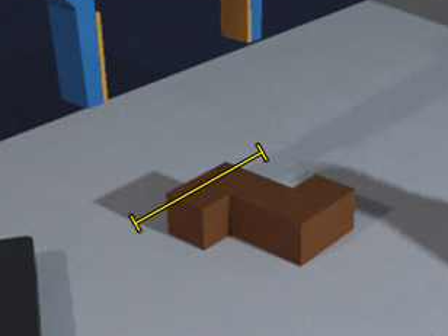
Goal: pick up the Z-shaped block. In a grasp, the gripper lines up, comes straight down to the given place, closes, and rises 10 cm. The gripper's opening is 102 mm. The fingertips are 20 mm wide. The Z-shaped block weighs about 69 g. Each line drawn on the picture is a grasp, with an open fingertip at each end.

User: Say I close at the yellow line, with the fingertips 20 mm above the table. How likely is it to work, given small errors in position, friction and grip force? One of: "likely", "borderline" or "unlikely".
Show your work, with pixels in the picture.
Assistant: Open fingertips: (135, 223) and (261, 152)
Way in: clear.
The fingers overlap it by 5 mm from their tips.
Width at the pads: 46 mm
Once gripped, the pads press on it head-on.
Weight: about 69 g
Center of mass: (261, 211), 34 mm horizontally from the middle of where it's gripped
The pads can hold that.
Answer: likely
